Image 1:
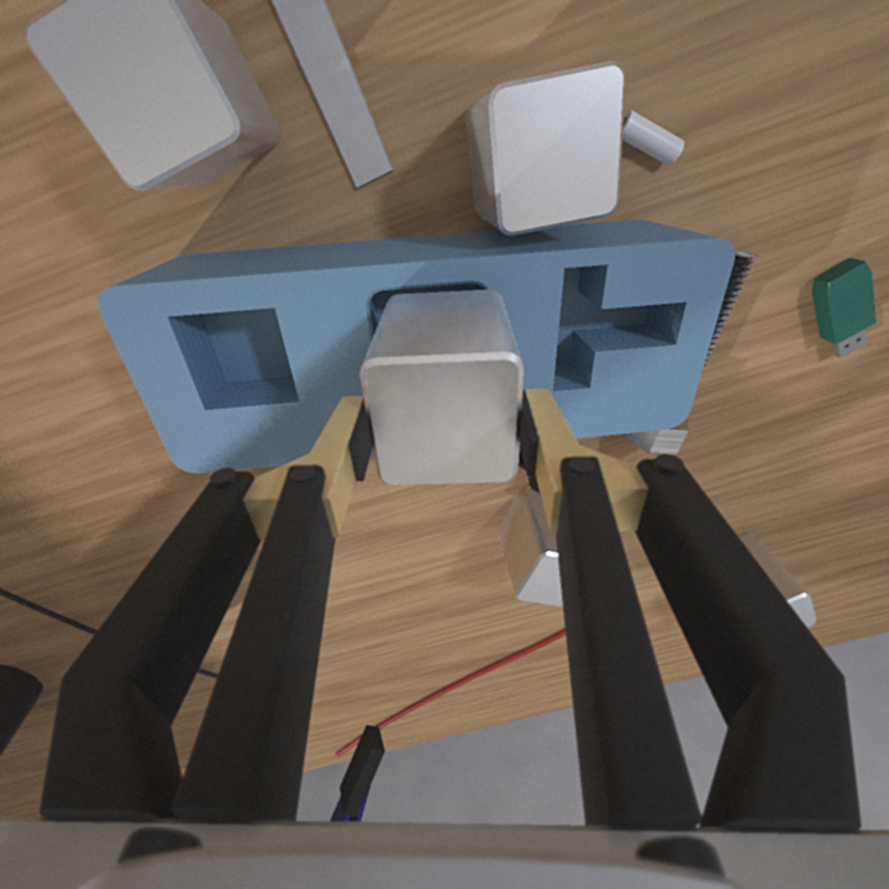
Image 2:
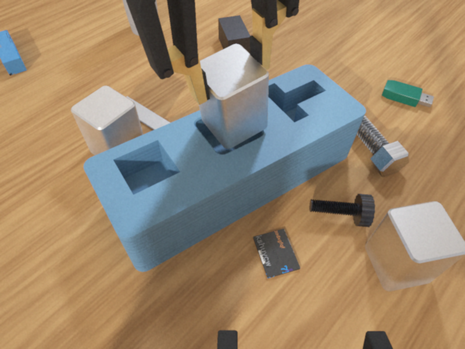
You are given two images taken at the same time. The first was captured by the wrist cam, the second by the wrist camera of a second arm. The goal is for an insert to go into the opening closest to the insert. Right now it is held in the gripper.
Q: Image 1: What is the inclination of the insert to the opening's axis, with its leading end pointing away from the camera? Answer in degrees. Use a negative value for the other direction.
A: 0
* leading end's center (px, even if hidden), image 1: (446, 346)
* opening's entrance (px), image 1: (431, 345)
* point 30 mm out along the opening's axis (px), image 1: (438, 383)
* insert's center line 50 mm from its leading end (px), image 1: (444, 428)
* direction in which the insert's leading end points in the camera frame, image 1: [0.03, -0.57, 0.82]
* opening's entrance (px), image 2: (228, 127)
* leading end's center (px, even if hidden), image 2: (234, 122)
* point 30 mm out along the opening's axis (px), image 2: (228, 95)
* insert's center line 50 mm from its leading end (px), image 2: (229, 69)
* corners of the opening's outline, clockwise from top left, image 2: (192, 121), (236, 102), (265, 133), (220, 155)
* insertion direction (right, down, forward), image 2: [-0.01, 0.59, 0.81]
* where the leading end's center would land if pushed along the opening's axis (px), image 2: (234, 125)
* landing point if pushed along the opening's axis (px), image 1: (445, 344)
